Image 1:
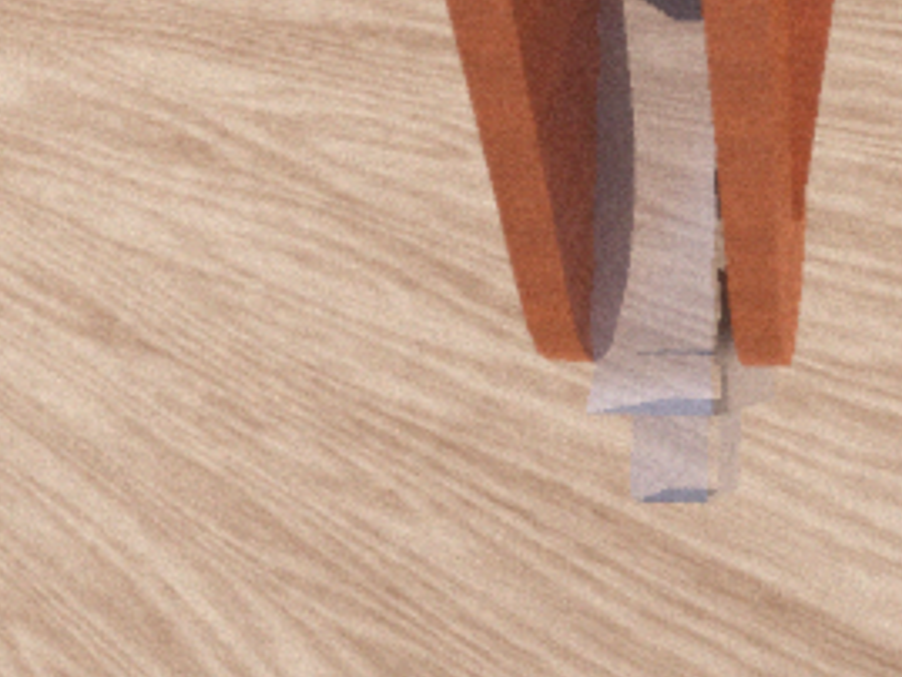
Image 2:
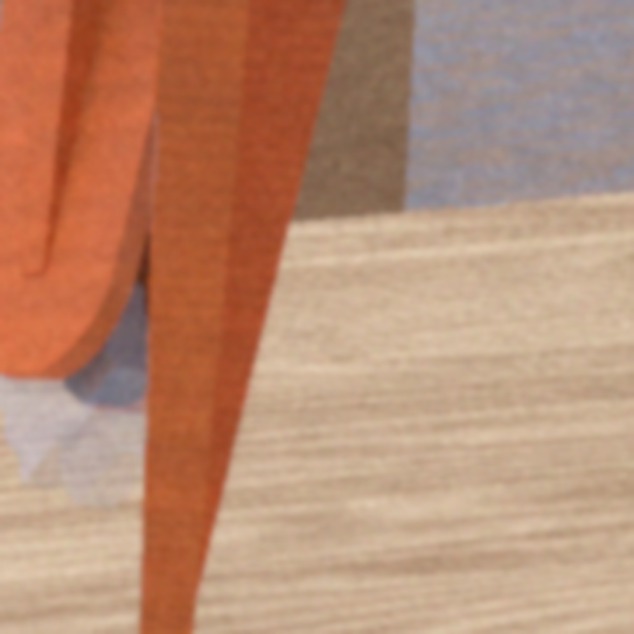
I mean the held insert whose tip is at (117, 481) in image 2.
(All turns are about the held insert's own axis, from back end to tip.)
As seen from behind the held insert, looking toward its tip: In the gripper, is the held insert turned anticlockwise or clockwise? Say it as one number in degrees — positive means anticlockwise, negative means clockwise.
-7
